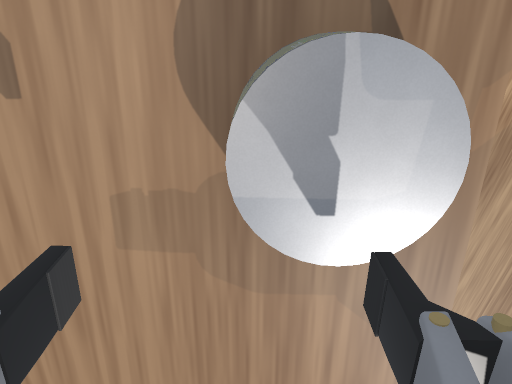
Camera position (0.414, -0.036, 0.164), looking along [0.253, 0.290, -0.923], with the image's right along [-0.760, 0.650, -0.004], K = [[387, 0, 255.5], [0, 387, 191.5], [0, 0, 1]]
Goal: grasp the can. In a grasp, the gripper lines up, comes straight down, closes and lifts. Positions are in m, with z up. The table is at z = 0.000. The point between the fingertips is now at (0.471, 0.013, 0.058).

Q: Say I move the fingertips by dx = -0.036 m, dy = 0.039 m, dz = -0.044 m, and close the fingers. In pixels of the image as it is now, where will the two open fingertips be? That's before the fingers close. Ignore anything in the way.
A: (242, 227) and (459, 232)

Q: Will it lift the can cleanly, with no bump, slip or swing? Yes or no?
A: No
